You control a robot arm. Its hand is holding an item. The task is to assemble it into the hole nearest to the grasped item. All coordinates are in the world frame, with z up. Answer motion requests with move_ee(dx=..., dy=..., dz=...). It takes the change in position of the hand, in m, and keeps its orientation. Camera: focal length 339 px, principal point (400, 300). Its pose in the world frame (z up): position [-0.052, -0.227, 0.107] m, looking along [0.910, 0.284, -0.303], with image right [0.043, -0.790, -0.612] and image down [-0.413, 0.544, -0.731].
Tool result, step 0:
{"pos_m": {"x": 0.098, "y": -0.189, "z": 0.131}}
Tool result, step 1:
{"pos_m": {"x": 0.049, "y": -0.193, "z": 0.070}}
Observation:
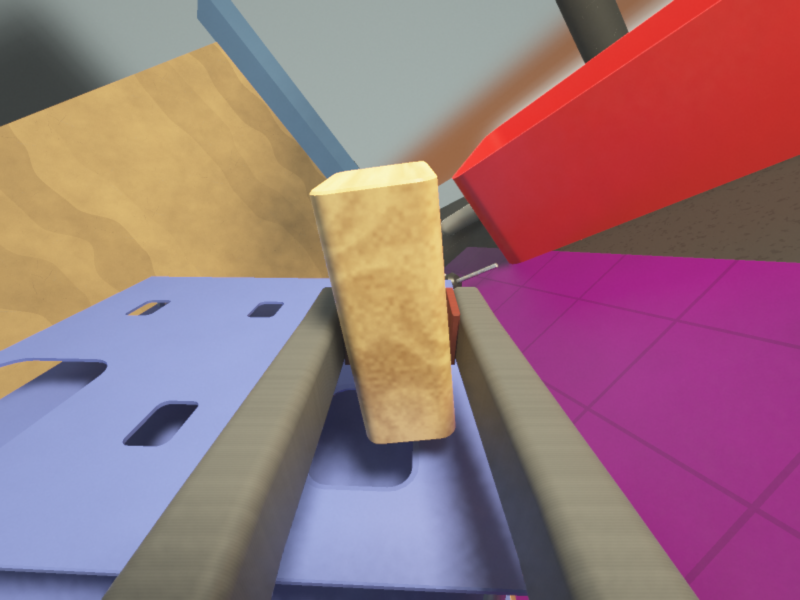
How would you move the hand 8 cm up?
move_ee(dx=0.000, dy=0.000, dz=0.080)
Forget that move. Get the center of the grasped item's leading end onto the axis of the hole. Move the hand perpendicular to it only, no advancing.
move_ee(dx=-0.004, dy=0.012, dz=0.009)
